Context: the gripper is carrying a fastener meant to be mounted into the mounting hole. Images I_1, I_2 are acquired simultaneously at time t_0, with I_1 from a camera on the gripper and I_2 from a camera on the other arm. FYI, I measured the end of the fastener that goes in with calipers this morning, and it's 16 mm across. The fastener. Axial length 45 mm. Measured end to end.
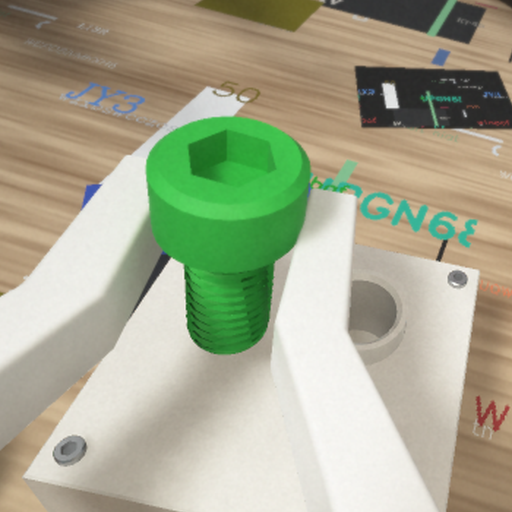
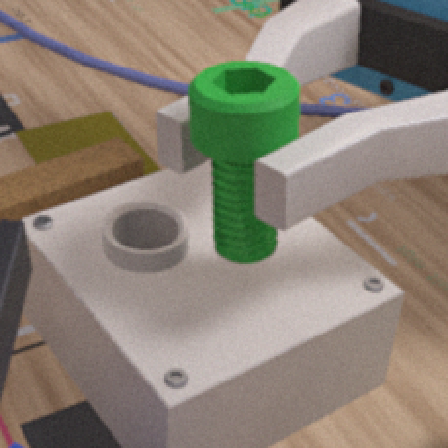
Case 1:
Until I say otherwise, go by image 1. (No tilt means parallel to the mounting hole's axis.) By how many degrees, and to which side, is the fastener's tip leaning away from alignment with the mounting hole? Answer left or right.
5 degrees, left
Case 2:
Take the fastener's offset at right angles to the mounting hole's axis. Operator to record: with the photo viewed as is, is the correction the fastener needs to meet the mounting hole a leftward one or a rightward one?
Rightward
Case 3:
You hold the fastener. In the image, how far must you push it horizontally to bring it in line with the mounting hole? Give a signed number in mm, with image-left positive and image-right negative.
-27.1 mm
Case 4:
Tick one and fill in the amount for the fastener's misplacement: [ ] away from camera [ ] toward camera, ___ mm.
Toward camera, 4.4 mm
